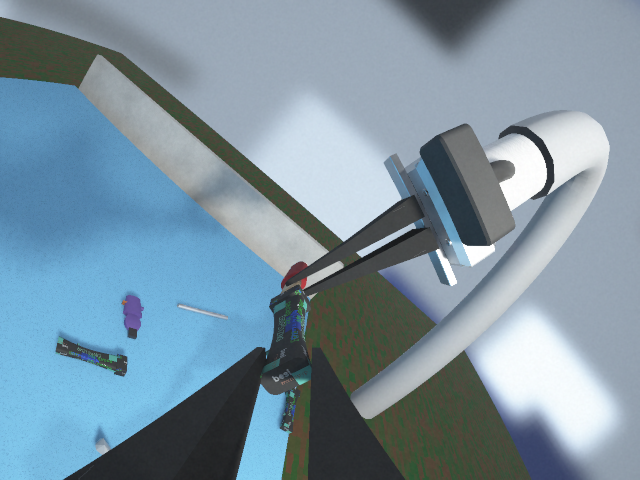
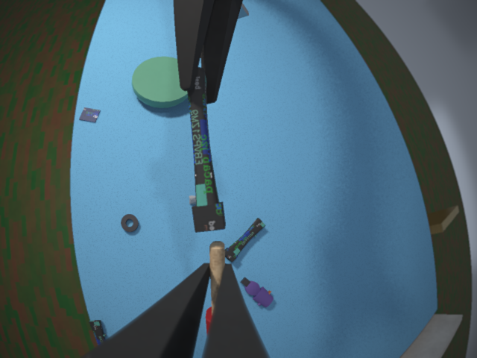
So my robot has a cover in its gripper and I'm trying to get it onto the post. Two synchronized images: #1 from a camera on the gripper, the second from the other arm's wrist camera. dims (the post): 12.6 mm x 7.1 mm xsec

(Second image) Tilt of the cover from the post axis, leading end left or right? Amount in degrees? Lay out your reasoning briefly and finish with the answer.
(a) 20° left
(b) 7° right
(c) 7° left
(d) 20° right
Leading end at x=211, y=227
50 mm back along its center line: x=199, y=123
If it were straight, that would be at x=212, y=122
The difference has a component of 12.4 px left
At about 2.06 px/mm, that's 12.4 / 2.06 = 6.0 mm
Its back end leans asin(6.0 / 50) = 7° that way, so its leading end points right
=> b

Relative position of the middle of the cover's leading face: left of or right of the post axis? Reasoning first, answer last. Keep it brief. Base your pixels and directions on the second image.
Leading end at x=211, y=227, post at x=217, y=243
Gap along the axis ≈ 7.4 mm
Pushed straight on, it lands at x=211, y=243
Its miss has a component of 5.4 px left
Scale that way ≈ 2.12 px/mm
Offset = 5.4 / 2.12 = 2.5 mm
=> Left

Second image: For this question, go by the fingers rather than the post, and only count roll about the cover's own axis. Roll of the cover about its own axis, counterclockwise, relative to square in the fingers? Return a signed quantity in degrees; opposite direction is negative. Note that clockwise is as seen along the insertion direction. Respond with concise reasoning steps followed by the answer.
Across its leading end, its midline runs from x=197, y=229 to x=225, y=226
Square in the fingers, that would run from x=200, y=228 to x=223, y=227
So it's rolled about 29° counterclockwise
=> 29
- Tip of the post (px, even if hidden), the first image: x=289, y=294
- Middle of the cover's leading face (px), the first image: x=290, y=301
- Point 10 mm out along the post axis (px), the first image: x=287, y=298
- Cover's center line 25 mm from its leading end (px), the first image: x=289, y=318
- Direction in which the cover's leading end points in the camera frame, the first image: [-0.07, -0.13, 0.99]
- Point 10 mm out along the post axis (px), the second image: x=216, y=222
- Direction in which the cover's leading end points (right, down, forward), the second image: [0.12, 0.99, -0.06]
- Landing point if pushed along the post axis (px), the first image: x=291, y=298
